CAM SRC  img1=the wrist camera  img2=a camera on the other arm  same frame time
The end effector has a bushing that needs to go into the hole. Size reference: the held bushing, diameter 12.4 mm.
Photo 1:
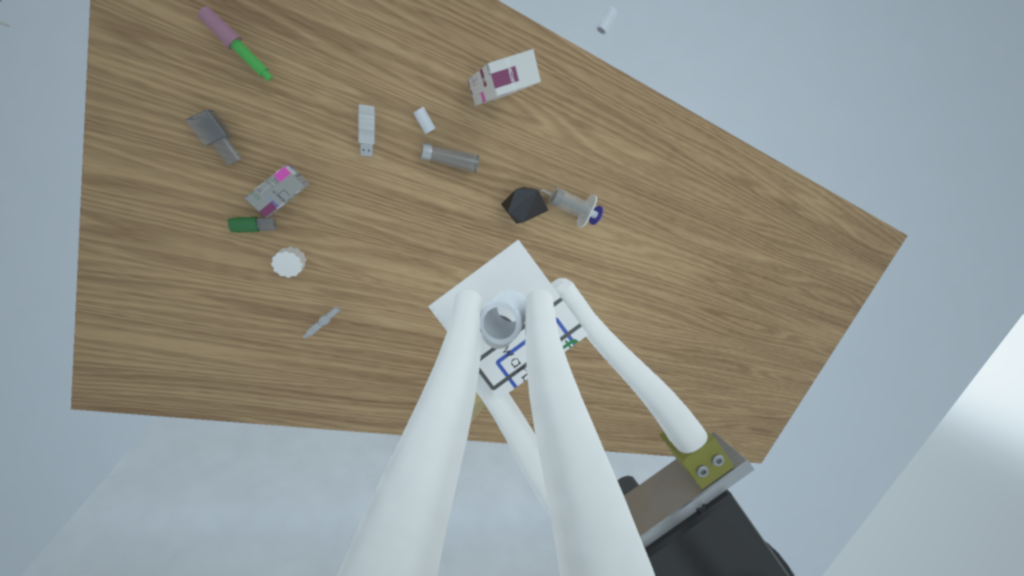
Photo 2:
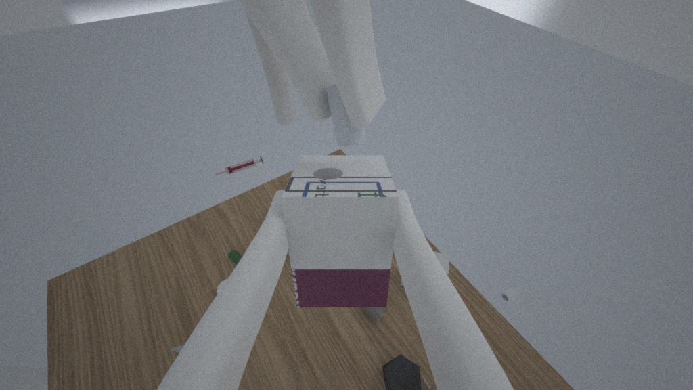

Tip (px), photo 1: [510, 308]
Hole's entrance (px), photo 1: [498, 331]
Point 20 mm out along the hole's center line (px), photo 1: [496, 342]
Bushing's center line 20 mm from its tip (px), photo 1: [501, 321]
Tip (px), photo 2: [351, 141]
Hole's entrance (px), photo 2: [328, 173]
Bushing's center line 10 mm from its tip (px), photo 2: [347, 117]
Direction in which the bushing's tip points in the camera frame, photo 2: [0.16, 0.88, 0.46]
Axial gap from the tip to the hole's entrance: 12.2 mm
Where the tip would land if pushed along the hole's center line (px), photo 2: [350, 168]
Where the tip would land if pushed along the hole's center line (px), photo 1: [510, 304]

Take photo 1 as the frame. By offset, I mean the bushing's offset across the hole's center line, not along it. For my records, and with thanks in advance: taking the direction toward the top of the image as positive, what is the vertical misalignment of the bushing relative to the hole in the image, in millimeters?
+10.1 mm

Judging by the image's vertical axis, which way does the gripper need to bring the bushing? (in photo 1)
Down

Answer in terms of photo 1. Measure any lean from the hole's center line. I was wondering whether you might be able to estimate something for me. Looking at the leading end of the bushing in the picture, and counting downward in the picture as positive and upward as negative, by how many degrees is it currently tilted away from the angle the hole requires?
-4.9°

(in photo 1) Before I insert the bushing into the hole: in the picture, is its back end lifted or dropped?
Dropped

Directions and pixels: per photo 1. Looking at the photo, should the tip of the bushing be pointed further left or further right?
It should be pointed further left.

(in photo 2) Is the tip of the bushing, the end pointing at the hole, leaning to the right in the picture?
Yes

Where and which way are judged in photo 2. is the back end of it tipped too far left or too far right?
left

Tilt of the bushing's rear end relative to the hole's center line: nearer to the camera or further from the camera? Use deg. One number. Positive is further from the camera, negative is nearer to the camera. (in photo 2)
+1.0

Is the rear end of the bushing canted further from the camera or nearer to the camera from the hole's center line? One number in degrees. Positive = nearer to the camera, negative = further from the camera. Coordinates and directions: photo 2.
-1.0
